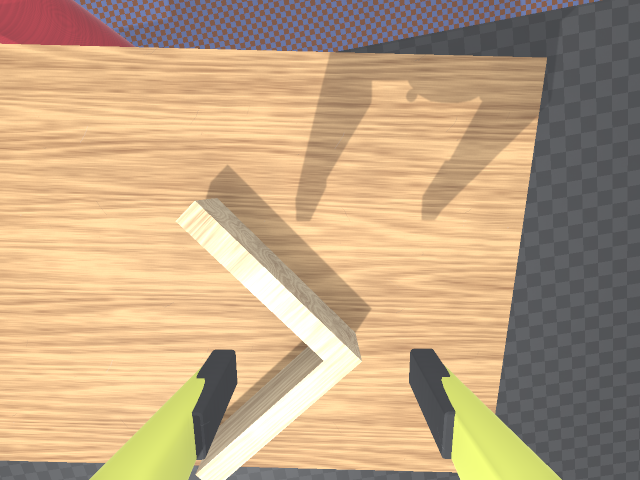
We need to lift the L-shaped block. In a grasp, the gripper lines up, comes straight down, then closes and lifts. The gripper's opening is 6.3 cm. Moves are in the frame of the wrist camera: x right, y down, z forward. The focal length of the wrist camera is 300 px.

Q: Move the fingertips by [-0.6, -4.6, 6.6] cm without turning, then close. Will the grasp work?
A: No.

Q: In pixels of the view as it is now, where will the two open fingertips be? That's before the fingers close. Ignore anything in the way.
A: [258, 240] and [366, 240]

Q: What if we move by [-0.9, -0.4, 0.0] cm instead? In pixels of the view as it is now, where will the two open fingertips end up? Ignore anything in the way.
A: [212, 355] and [384, 354]

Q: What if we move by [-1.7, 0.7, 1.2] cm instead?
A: [204, 370] and [359, 370]

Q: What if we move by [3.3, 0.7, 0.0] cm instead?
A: [327, 385] and [499, 384]

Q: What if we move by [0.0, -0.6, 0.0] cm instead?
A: [236, 351] and [409, 350]
